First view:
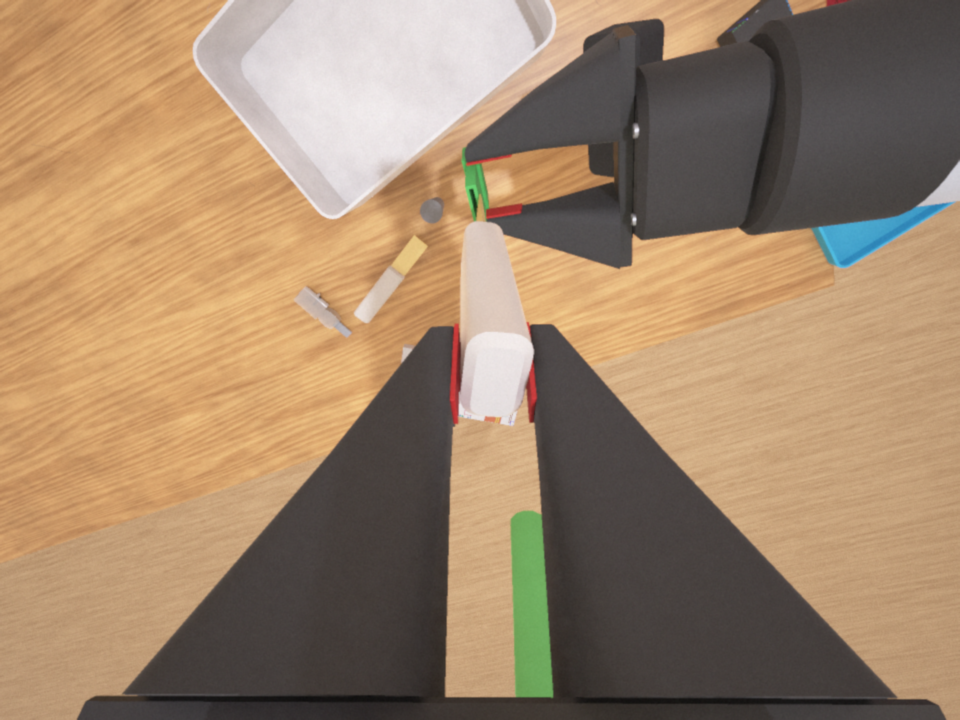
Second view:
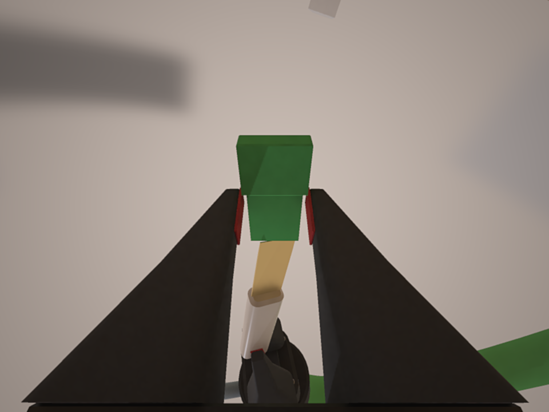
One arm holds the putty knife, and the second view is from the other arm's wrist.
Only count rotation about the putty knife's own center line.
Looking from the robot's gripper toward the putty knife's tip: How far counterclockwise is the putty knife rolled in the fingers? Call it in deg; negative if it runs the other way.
-9

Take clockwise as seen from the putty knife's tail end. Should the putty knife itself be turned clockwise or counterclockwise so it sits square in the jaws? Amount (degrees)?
counterclockwise, 9 deg
